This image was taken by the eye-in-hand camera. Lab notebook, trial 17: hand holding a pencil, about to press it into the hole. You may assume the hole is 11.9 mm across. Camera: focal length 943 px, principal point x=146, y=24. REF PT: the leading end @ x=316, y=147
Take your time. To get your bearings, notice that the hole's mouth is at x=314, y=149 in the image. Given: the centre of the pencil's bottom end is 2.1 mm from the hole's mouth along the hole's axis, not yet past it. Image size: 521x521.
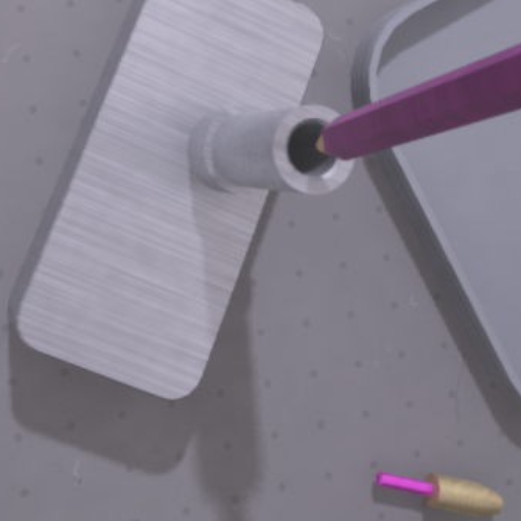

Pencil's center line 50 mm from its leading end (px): x=439, y=104
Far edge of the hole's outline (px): x=339, y=149
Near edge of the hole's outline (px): x=289, y=149
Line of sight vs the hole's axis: 24°
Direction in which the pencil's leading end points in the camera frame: [-0.24, 0.26, 0.93]
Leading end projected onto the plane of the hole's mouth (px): x=313, y=147
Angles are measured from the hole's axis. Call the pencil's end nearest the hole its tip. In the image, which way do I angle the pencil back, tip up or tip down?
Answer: Tip up
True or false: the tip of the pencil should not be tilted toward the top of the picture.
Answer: False
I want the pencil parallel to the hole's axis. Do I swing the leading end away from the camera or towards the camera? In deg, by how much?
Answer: 0°
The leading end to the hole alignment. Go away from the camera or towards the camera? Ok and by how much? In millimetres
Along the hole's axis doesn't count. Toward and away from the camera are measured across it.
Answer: Away, 0.3 mm
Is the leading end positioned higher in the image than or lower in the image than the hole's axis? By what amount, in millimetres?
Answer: Higher, 0.4 mm
